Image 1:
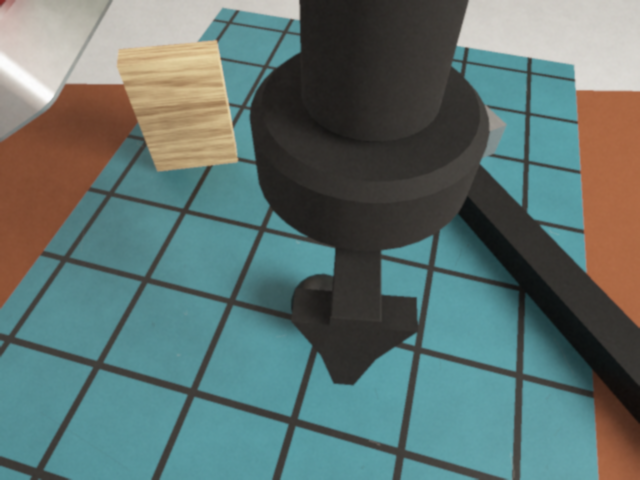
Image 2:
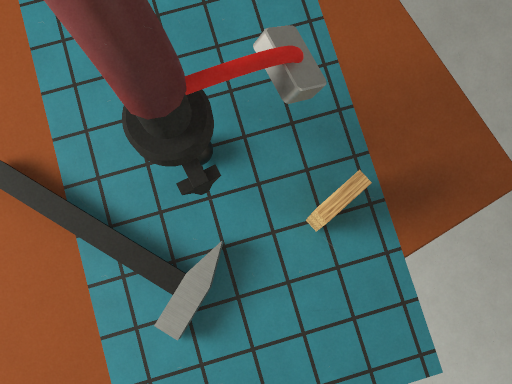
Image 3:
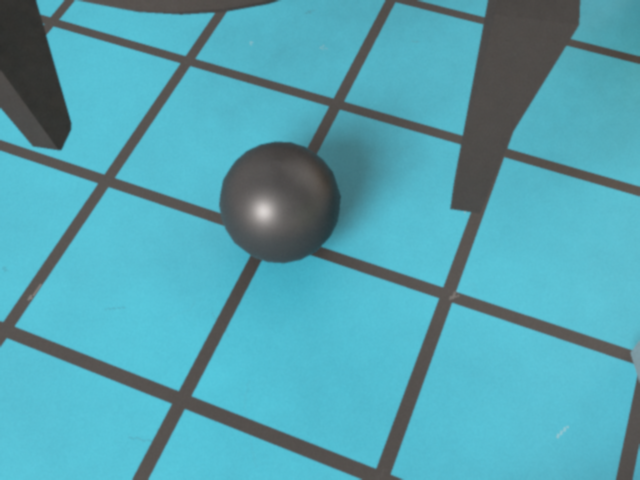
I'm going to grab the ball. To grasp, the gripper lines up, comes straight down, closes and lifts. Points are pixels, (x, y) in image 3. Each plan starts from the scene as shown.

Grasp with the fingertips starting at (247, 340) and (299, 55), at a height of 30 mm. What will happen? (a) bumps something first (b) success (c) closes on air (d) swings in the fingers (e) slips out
e

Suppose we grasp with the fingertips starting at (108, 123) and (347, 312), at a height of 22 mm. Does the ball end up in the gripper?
No.

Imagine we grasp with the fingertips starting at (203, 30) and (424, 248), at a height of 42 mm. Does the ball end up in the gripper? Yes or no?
No

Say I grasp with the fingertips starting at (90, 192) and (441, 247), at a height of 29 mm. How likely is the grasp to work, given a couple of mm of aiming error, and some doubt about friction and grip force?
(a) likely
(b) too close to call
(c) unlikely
c

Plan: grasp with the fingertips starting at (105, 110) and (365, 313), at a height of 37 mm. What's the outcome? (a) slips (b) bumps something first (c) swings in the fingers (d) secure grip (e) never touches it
e

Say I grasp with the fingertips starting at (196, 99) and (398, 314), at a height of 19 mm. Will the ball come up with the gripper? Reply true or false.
true

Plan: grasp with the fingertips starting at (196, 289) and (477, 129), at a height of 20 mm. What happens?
A finger catches its edge, and pushes it aside.
